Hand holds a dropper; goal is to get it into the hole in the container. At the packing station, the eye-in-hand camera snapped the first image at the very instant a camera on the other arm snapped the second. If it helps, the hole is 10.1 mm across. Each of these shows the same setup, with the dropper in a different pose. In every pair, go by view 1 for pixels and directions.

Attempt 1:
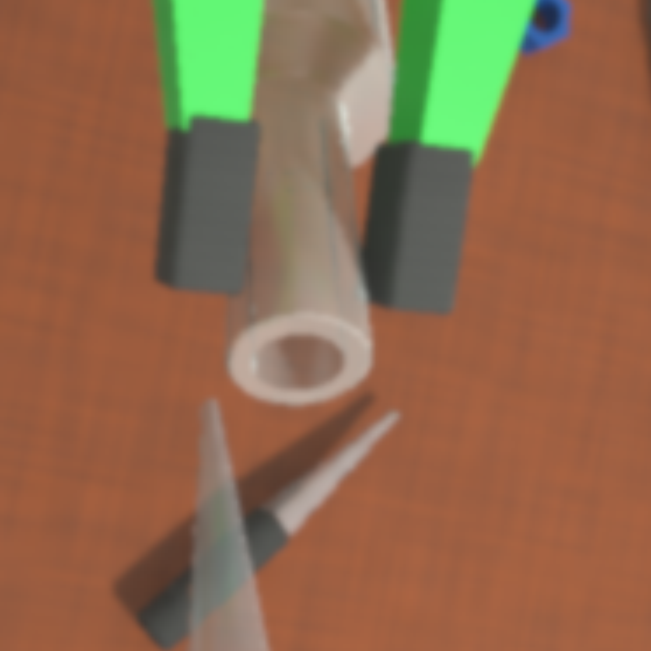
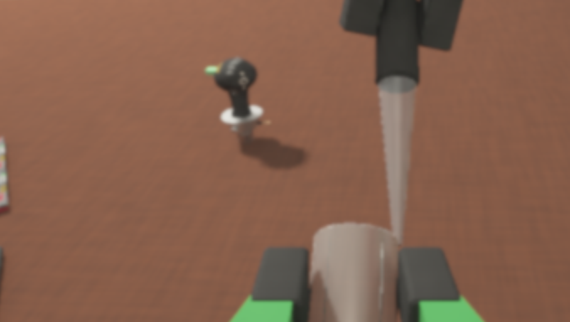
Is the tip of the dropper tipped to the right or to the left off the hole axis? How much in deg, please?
left, 3°
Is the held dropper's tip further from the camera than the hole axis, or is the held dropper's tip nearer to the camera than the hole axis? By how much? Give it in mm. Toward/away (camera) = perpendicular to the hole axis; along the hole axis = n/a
further, 4.5 mm
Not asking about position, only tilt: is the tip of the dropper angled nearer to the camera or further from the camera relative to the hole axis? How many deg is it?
further, 6°
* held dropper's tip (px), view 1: (209, 404)
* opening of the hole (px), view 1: (298, 363)
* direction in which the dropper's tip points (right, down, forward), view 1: [-0.06, -0.77, 0.63]

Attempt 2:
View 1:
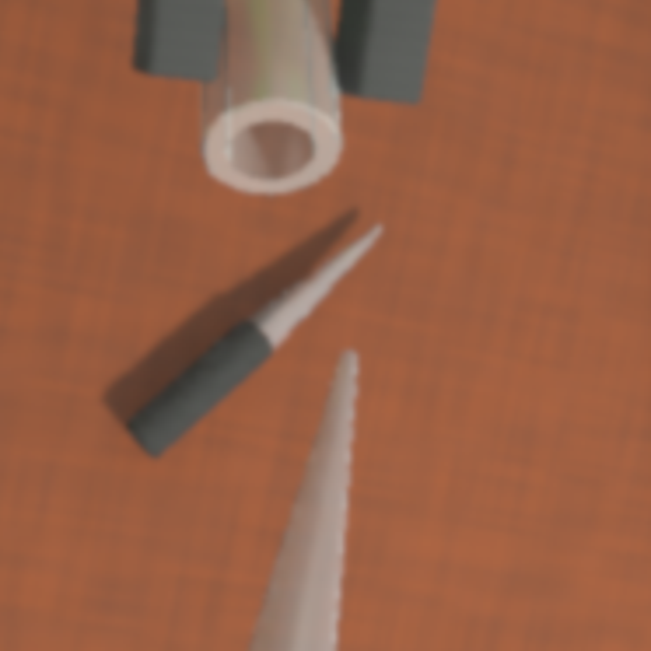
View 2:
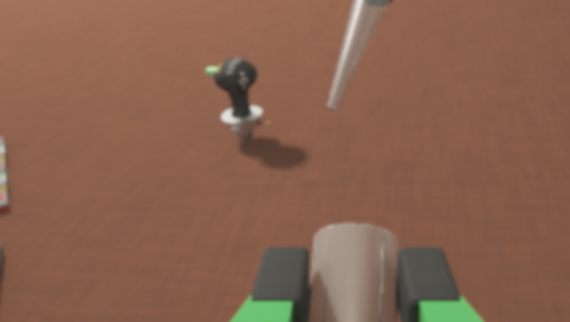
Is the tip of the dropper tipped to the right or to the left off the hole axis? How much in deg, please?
right, 13°
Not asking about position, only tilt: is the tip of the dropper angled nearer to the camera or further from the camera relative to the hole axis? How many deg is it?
further, 2°
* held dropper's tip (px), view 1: (349, 355)
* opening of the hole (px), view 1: (271, 151)
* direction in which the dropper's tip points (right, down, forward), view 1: [0.21, -0.87, 0.44]

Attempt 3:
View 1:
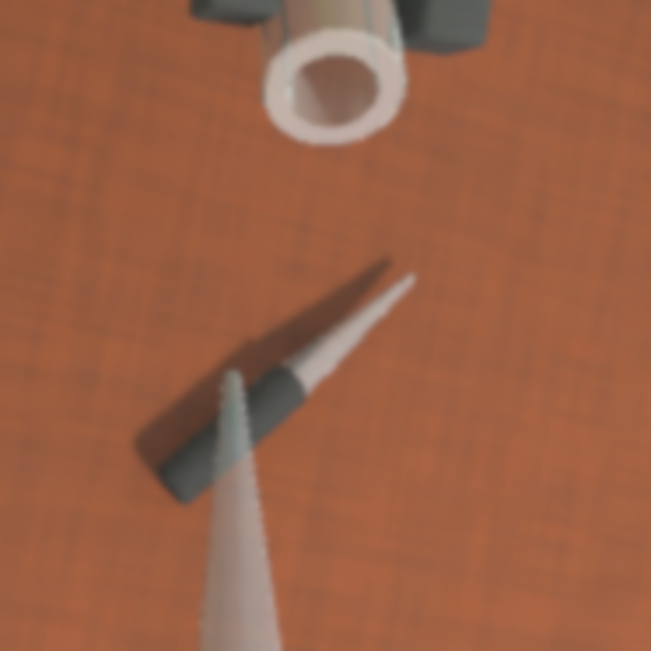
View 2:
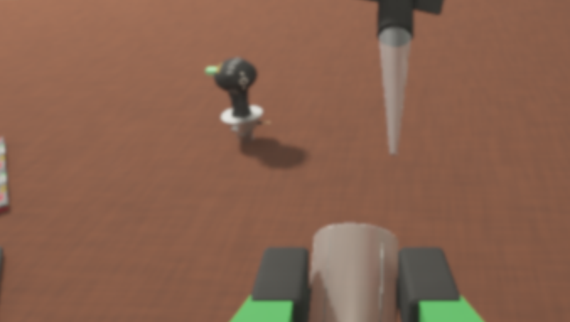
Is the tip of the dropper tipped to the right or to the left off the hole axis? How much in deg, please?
0°
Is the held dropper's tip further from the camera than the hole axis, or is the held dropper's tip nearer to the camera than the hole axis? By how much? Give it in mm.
further, 14.0 mm
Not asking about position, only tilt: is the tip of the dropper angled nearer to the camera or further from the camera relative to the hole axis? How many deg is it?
0°
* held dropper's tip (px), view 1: (231, 375)
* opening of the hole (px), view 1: (333, 91)
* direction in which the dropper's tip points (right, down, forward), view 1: [-0.02, -0.83, 0.55]
